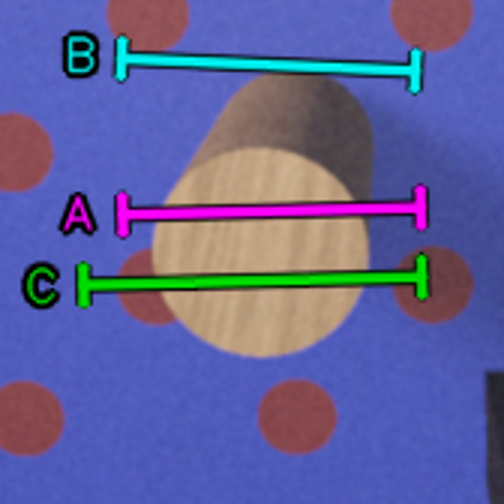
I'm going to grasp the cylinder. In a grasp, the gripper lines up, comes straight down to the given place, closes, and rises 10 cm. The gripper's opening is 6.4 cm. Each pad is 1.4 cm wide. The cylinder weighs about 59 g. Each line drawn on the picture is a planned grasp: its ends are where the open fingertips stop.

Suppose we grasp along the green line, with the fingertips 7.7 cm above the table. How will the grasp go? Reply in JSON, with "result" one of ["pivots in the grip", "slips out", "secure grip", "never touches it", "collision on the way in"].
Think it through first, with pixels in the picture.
Open fingertips: [83, 285] and [421, 276]
Way in: clear.
Between the pads: nothing. They close 0.4 cm short of it.
Answer: {"result": "never touches it"}
